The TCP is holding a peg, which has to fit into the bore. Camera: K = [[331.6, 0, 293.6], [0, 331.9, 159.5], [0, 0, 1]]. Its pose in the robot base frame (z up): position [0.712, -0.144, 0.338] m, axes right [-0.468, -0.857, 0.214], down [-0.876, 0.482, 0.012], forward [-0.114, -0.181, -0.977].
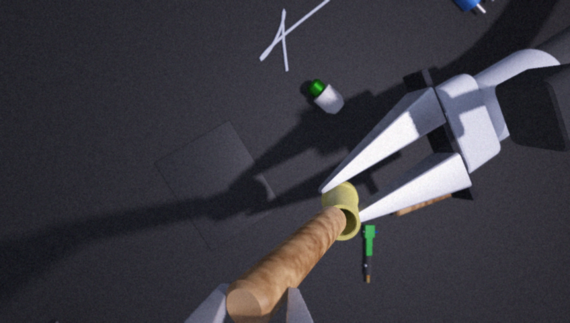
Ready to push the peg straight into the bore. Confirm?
Not yet. Tilt the peg's tail end 17° right and 6° away from the camera, pivoting on its leading end. Shift the peg 5 mm right and 4 mm away from the camera. Then slide it straight in.
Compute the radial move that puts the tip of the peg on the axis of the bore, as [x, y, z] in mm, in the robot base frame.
[-5.6, -2.5, 0.8]
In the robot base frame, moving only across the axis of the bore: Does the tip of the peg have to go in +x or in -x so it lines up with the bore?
-x
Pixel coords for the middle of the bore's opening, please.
(341, 222)
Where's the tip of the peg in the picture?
(332, 219)
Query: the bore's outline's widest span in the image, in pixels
30
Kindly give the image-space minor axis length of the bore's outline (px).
27
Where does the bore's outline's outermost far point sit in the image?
(341, 236)
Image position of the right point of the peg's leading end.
(343, 220)
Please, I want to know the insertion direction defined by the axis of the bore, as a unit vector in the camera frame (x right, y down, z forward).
[0.11, -0.23, 0.97]
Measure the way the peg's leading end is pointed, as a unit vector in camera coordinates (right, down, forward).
[0.40, -0.13, 0.91]
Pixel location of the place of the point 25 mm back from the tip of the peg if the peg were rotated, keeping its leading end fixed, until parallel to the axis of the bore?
(332, 238)
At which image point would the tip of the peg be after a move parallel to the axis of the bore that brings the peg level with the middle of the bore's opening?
(332, 216)
